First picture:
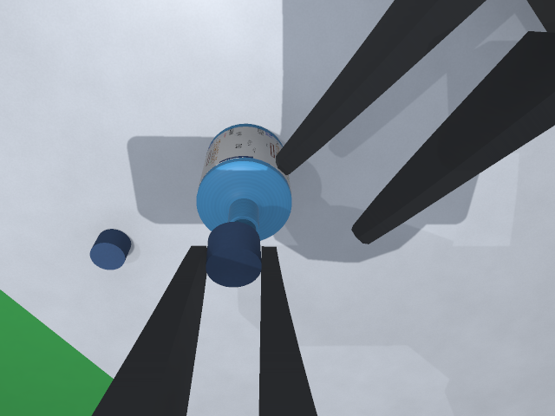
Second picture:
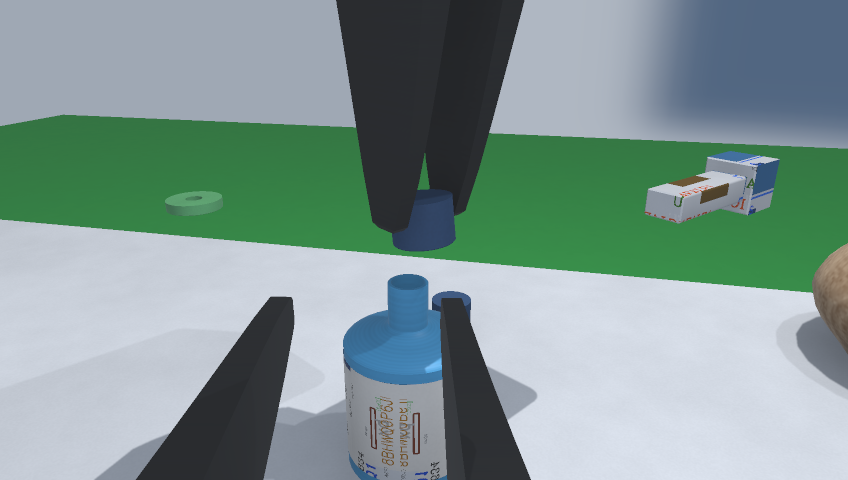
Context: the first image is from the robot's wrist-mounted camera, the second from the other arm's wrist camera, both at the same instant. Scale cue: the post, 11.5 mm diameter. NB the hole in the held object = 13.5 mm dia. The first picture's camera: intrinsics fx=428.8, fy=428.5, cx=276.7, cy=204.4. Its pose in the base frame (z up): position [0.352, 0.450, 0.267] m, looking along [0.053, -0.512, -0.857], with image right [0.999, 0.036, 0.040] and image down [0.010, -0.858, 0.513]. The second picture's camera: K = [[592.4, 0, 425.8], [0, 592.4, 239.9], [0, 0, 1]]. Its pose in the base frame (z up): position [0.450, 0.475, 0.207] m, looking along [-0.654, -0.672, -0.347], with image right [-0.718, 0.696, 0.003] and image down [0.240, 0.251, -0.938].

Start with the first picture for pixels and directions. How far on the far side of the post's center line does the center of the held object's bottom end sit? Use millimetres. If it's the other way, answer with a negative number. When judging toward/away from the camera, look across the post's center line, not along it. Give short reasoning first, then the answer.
The first picture: leading end at [234, 241], post at [243, 230]
The second picture: leading end at [424, 241], post at [407, 281]
Let g be the gap along the axis, d the offset away from the first picture's camera, and s the offset to the right in the first picture
s ≈ -2.8 mm
In the first picture it looks 3.8 mm out along the axis: 0.56 g + 0.83 d + 0.01 s = 3.8
In the second picture it looks 10.9 mm out along the axis: 0.91 g + 0.32 d - 0.26 s = 10.9
Solving: g = 12.5 mm, d = -3.8 mm
Final answer: -3.8

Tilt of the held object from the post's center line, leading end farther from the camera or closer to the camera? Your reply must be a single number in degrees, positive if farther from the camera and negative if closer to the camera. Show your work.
If it were straight, the held object would be seen about 36° from end-on
It's seen about 41° from end-on
Its rear end leans 41 - 36 = 5° farther from the camera, so its leading end points closer to the camera
Final answer: -5

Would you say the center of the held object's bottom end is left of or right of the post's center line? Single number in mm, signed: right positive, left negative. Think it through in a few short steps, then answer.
Leading end at [234, 241], post at [243, 230]
Gap along the axis ≈ 12.5 mm
Pushed straight on, it lands at [235, 220]
Its miss has a component of 7.9 px left
Scale that way ≈ 2.81 px/mm
Offset = 7.9 / 2.81 = 2.8 mm
Final answer: -2.8
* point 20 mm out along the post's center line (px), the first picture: [241, 265]
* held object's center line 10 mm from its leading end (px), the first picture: [234, 262]
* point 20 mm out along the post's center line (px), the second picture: [407, 213]
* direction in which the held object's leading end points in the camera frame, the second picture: [0.09, 0.95, 0.31]
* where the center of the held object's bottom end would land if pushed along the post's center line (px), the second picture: [424, 283]
